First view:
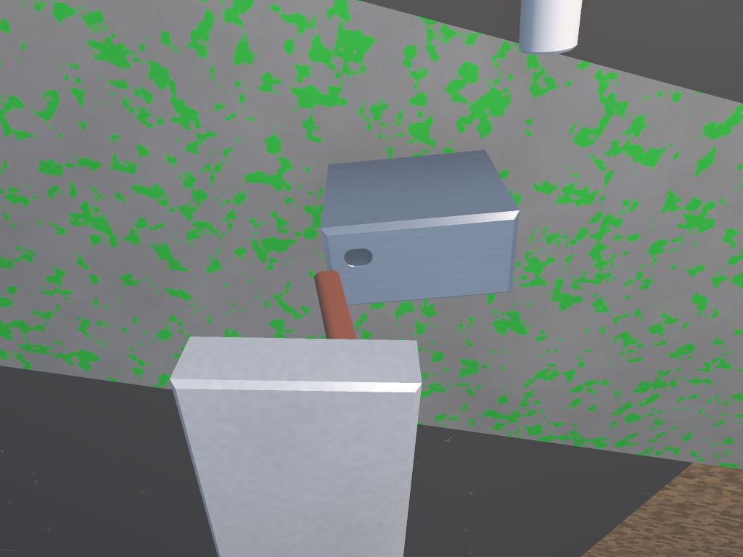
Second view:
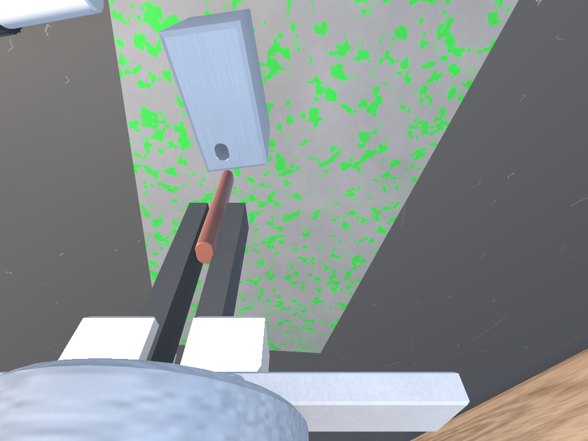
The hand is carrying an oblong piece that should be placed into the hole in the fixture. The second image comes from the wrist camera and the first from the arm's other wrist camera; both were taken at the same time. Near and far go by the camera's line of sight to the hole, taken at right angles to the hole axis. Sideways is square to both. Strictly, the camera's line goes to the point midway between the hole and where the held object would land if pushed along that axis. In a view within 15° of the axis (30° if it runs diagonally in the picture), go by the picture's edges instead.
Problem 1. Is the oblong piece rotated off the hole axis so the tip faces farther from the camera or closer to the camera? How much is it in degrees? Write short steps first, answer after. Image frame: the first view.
Tip at (326, 276)
20 mm back along its center line: (336, 320)
If it were straight, that would be at (322, 318)
The difference has a component of 2.2 px farther from the camera
At about 2.74 px/mm, that's 2.2 / 2.74 = 0.8 mm
Its back end leans asin(0.8 / 20) = 2° that way, so its tip points closer to the camera
So: closer, 2 deg
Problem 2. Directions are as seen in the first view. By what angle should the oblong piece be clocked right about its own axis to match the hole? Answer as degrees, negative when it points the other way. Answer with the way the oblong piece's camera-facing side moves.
-6
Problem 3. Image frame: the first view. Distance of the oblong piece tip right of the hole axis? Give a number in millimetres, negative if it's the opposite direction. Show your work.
Tip at (326, 276), hole at (358, 257)
Gap along the axis ≈ 7.4 mm
Pushed straight in, it lands at (327, 263)
Its miss has a component of 30.1 px left
Scale that way ≈ 3.1 px/mm
Offset = 30.1 / 3.1 = 9.7 mm
So: -9.7
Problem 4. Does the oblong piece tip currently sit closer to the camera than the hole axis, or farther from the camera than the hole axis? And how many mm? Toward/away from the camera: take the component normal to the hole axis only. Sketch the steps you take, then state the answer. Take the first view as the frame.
The first view: tip at (326, 276), hole at (358, 257)
The second view: tip at (228, 177), hole at (221, 152)
Let g be the gap along the axis, d the offset away from the first view's camera, and s the offset to the right in the first view
s ≈ -9.7 mm
In the first view it looks 6.1 mm out along the axis: 0.54 g + 0.84 d + 0.05 s = 6.1
In the second view it looks 10.6 mm out along the axis: 0.48 g - 0.32 d - 0.82 s = 10.6
Solving: g = 7.5 mm, d = 3.0 mm
So: farther, 3.0 mm
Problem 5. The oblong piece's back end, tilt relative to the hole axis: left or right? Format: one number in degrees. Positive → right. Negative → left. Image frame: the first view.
11
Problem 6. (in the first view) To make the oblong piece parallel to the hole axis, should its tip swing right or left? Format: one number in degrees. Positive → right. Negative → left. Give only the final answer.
11
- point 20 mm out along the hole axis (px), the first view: (358, 295)
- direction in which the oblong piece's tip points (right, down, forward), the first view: [-0.21, -0.61, 0.76]
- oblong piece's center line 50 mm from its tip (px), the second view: (212, 228)
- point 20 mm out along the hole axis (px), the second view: (215, 173)
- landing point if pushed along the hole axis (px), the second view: (229, 169)
